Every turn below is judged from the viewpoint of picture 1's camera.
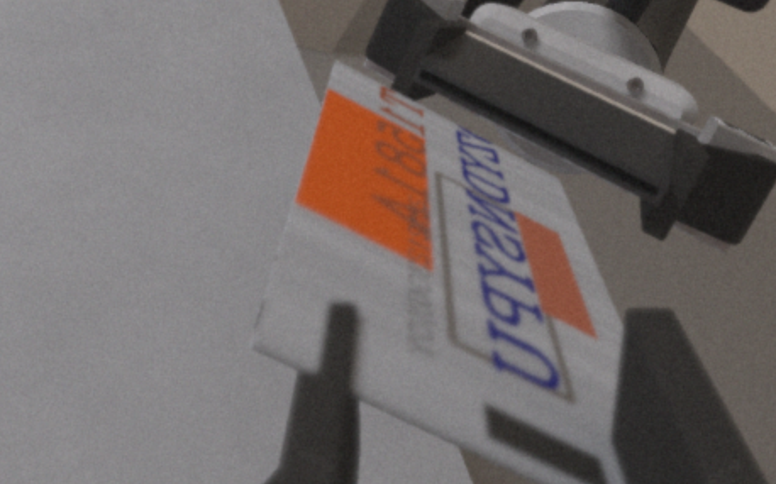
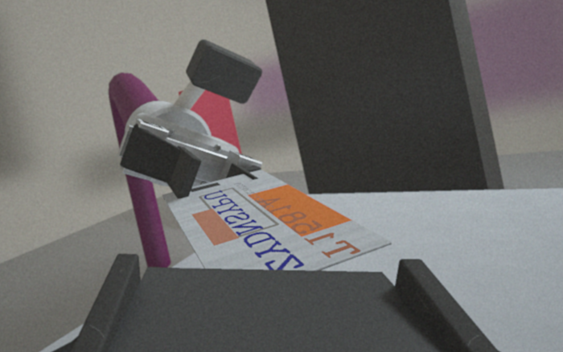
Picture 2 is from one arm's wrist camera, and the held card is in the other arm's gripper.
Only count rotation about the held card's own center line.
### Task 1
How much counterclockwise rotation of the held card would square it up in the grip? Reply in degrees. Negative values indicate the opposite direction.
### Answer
29
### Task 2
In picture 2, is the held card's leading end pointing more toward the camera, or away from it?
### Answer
toward
